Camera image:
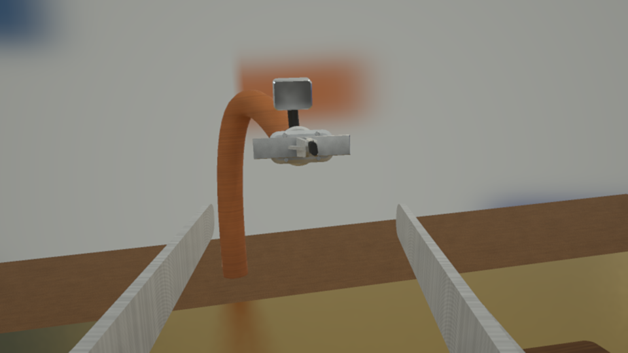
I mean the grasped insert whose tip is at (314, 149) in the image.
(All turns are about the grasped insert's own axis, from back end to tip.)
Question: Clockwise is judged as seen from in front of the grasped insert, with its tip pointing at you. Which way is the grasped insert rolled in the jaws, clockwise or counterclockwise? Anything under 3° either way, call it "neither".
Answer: Counterclockwise
